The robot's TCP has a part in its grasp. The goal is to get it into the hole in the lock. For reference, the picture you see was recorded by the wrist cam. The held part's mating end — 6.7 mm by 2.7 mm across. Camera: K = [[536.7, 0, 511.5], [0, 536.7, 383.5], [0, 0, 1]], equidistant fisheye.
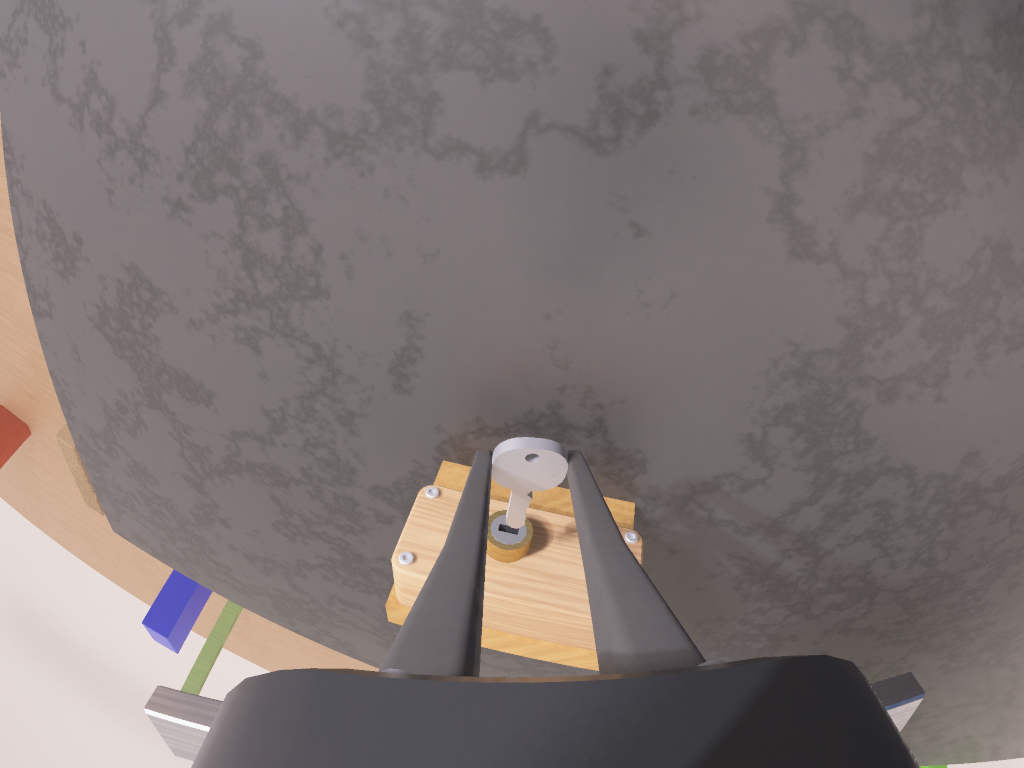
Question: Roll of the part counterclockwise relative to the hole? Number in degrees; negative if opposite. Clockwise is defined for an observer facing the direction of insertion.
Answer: 12

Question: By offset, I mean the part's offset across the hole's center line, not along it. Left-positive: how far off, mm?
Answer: -2 mm
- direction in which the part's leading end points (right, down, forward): [-0.11, 0.68, 0.72]
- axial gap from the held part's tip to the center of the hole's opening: 11 mm
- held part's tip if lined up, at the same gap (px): (512, 510)
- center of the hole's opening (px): (508, 529)
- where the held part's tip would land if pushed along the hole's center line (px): (511, 543)

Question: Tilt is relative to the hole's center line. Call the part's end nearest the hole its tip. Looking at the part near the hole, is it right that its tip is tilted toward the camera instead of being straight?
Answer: No

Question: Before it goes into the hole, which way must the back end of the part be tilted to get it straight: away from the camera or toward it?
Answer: The back end must be tilted 7° away from the camera.

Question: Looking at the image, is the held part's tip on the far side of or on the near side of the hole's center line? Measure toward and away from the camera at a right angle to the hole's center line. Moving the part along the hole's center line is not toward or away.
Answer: near side

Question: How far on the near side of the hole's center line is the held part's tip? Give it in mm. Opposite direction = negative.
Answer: 6
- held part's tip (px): (515, 524)
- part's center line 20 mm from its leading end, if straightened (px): (522, 486)
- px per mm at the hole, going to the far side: 2.3
